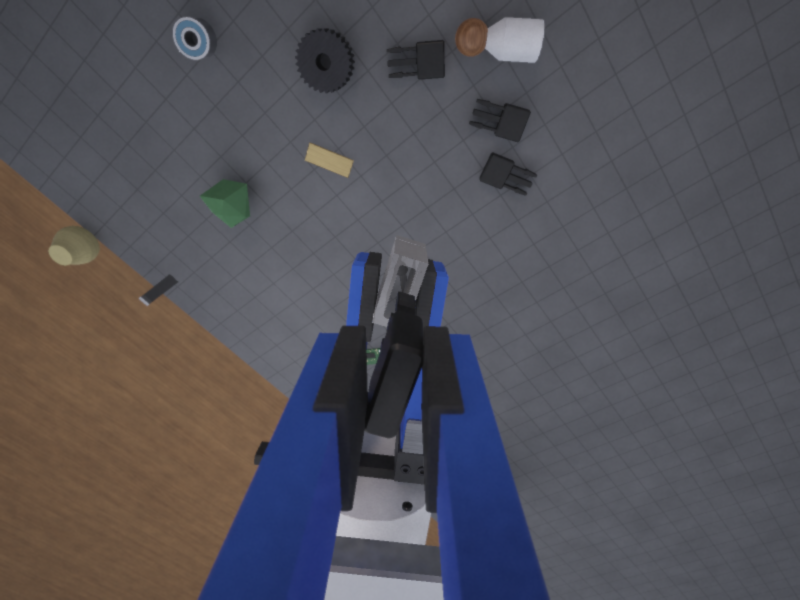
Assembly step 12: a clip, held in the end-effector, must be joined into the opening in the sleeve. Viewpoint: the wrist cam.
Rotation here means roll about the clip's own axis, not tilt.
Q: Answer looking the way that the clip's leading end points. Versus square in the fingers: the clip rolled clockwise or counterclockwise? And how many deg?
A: 17 degrees clockwise
